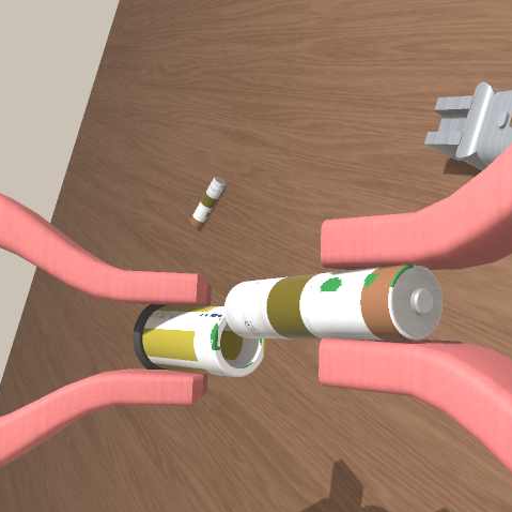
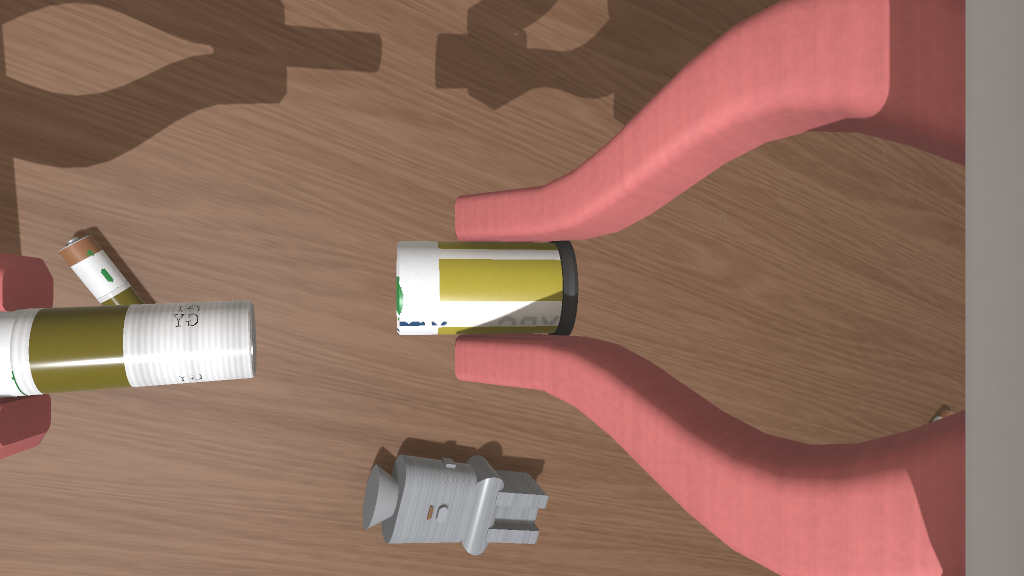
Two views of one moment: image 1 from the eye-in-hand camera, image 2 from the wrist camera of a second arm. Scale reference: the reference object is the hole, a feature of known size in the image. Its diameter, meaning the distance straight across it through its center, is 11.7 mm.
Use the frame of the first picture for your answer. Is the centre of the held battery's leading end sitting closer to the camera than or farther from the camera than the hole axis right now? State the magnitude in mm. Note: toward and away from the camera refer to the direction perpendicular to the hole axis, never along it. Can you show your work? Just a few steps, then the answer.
The first picture: tip at [248, 309], hole at [241, 342]
The second picture: tip at [254, 338], hole at [397, 288]
Let g be the gap along the axis, d the offset away from the first picture's camera, and s the offset downward in the first picture
s ≈ -6.5 mm
In the first picture it looks 0.8 mm out along the axis: 0.65 g + 0.76 d + 0.03 s = 0.8
In the second picture it looks 19.0 mm out along the axis: 1.0 g - 0.01 d = 19.0
Solving: g = 18.9 mm, d = -14.8 mm
Answer: closer, 14.8 mm

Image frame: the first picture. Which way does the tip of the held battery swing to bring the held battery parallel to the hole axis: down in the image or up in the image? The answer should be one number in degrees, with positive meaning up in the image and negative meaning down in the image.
+2

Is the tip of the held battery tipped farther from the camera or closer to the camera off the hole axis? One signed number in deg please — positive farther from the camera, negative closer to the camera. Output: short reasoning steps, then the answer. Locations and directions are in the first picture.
If it were straight, the held battery would be seen about 41° from end-on
It's seen about 31° from end-on
Its tail end leans 41 - 31 = 10° closer to the camera, so its tip points farther from the camera
Answer: +10

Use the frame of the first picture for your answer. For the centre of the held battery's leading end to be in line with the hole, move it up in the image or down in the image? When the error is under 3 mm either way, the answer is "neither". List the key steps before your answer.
Tip at [248, 309], hole at [241, 342]
Gap along the axis ≈ 18.8 mm
Pushed straight in, it lands at [186, 308]
Its miss has a component of 31.0 px up in the image
Scale that way ≈ 4.76 px/mm
Offset = 31.0 / 4.76 = 6.5 mm
Answer: down

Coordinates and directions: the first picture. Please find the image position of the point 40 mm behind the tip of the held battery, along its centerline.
[398, 302]

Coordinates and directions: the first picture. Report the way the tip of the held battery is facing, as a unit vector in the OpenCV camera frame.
[-0.68, 0.03, 0.73]

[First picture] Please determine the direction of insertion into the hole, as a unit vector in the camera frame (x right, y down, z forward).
[-0.80, -0.02, 0.60]

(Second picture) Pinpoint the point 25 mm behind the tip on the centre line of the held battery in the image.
[32, 351]

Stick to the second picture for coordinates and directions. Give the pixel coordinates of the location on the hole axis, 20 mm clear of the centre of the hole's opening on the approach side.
[268, 288]

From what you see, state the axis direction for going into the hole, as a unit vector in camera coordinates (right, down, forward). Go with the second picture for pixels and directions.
[0.99, 0.00, 0.17]

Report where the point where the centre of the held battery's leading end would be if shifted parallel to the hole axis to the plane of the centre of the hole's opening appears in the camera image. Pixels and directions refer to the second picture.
[395, 336]
